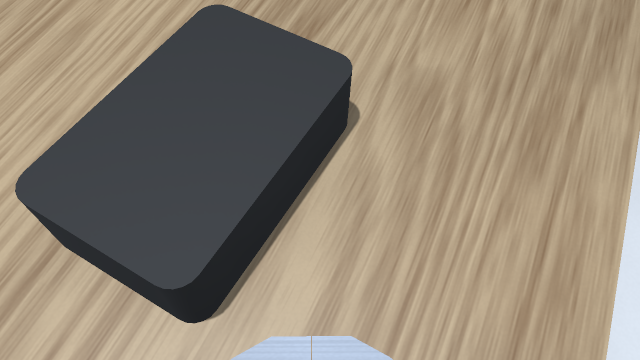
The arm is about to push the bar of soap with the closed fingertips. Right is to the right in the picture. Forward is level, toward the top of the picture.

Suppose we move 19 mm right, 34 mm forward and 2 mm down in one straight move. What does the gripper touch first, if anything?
Nothing

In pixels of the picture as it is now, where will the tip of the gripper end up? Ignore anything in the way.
[392, 212]

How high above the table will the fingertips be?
15 mm
